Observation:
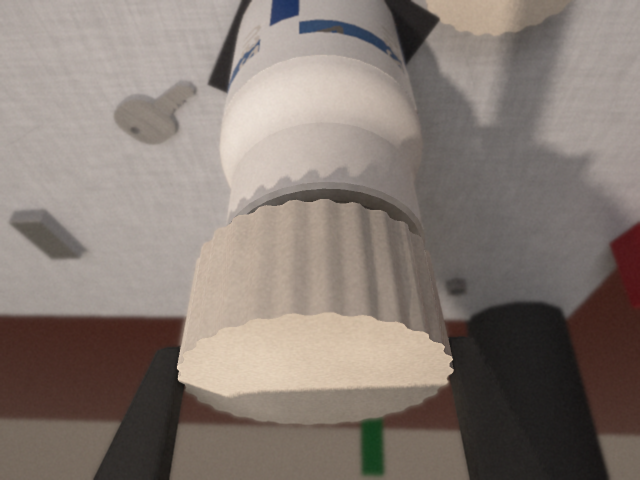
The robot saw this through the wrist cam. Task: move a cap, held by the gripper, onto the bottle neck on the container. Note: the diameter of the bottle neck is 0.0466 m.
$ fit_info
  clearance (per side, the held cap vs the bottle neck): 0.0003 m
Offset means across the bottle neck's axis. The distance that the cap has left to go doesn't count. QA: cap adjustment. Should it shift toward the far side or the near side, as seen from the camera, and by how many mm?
Far side, 1.5 mm
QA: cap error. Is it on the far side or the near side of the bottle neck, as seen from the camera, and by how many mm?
Near side, 1.5 mm
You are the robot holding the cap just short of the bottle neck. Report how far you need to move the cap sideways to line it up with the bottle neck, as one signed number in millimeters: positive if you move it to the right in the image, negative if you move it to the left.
+2.4 mm
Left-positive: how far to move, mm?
-2.4 mm
